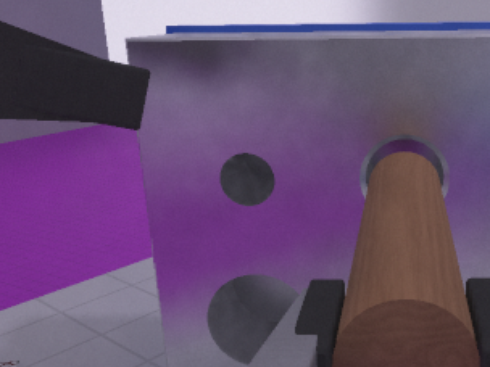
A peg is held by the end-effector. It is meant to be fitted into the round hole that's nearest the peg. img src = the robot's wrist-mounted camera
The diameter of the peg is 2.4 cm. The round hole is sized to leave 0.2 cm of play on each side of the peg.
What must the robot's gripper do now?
It's lined up and straight, so slide it straight in.
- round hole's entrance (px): [404, 178]
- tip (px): [404, 186]
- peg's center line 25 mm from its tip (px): [404, 209]
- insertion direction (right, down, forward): [0.01, -0.27, 0.96]
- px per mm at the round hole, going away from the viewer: 2.7
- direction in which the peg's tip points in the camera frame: [0.01, -0.26, 0.97]
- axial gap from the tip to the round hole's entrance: 0.0116 m
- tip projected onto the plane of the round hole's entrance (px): [404, 177]
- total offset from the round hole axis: 0.0005 m
